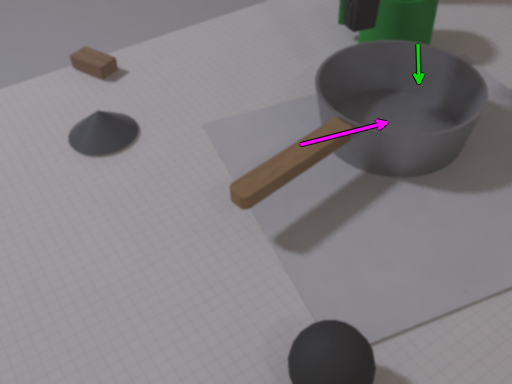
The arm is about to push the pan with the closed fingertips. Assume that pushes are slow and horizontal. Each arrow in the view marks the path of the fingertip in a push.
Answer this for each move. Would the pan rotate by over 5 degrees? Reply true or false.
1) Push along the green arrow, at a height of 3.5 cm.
true
